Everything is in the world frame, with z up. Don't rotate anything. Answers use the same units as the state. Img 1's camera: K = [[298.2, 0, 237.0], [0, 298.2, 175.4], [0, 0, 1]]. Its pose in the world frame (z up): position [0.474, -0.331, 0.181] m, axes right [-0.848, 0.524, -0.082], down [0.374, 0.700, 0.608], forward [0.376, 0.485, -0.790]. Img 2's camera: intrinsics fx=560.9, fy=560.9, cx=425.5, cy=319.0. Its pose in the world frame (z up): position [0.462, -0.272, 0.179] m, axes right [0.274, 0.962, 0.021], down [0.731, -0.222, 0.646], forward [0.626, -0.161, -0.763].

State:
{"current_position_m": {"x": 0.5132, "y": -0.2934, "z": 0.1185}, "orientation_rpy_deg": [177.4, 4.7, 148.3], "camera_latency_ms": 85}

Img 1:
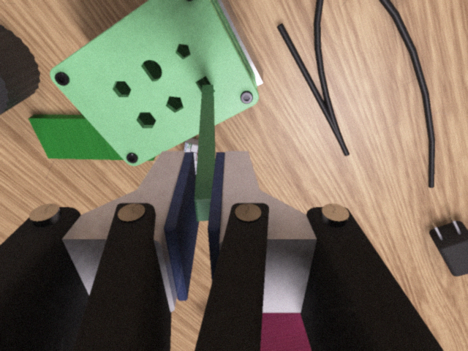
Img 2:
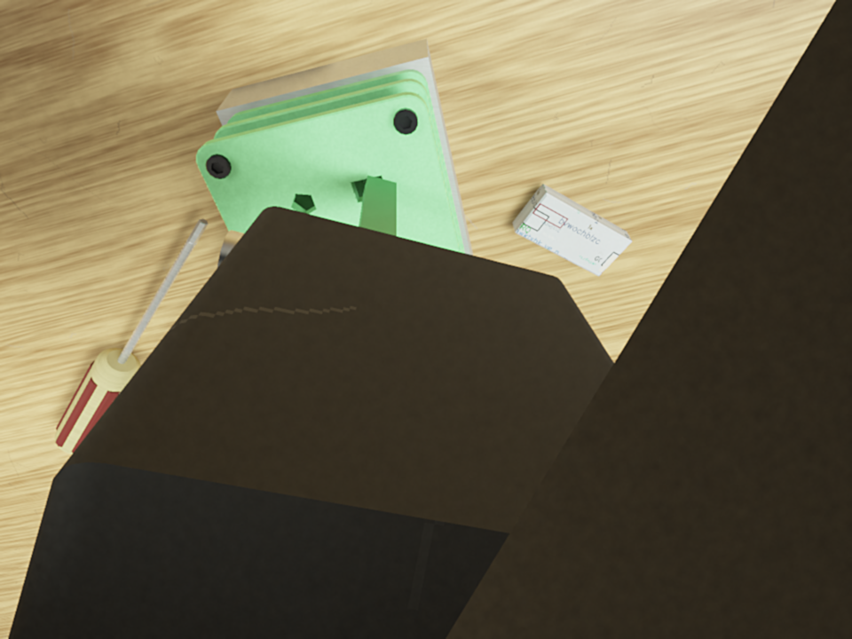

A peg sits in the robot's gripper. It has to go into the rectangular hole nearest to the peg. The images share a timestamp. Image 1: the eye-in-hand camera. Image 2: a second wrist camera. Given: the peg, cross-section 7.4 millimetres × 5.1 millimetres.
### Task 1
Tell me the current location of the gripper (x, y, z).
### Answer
{"x": 0.5132, "y": -0.2934, "z": 0.1185}
